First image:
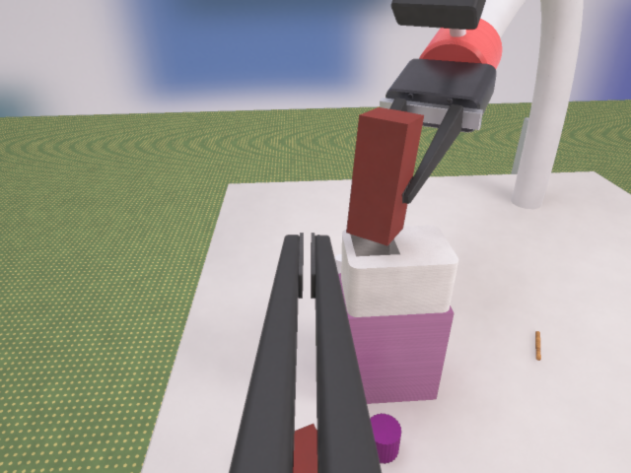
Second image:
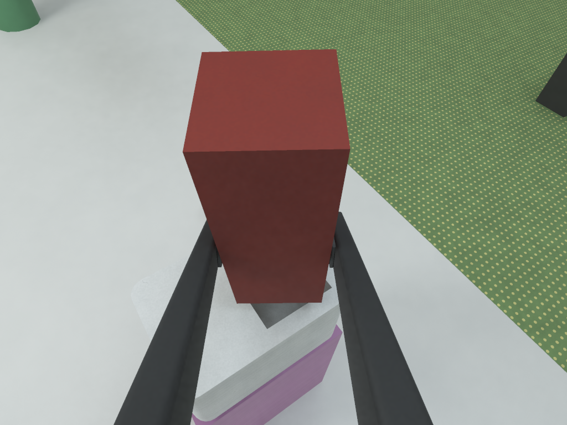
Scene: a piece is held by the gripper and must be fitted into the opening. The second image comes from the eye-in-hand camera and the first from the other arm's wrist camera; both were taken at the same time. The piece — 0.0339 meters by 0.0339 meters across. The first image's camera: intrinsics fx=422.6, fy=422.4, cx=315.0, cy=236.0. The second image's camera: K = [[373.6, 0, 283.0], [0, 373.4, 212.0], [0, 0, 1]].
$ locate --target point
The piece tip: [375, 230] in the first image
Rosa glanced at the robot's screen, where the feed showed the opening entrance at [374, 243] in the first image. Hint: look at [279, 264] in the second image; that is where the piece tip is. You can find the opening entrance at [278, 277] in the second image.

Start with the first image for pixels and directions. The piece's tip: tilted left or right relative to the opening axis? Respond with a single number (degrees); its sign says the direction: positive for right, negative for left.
-4
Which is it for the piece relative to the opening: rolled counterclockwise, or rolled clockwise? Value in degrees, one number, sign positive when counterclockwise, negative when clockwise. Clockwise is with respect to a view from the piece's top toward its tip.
-34
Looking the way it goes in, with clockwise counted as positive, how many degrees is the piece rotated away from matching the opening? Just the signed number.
+34
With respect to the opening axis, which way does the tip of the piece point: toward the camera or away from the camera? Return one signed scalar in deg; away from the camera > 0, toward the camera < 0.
-3
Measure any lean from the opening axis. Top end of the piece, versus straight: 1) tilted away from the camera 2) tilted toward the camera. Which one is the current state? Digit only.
1
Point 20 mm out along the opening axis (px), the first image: [375, 221]
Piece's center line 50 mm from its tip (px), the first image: [384, 169]
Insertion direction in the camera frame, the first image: [0.01, 0.85, 0.52]
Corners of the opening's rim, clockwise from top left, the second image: [226, 267], [288, 234], [332, 287], [267, 329]
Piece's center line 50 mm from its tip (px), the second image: [274, 195]
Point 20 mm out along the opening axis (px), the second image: [279, 254]
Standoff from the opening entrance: 11.8 mm
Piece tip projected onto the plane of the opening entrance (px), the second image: [278, 277]
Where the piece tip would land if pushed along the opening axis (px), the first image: [374, 243]
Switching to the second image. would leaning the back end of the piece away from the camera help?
yes
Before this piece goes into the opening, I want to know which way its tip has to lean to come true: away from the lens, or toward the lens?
Toward the lens
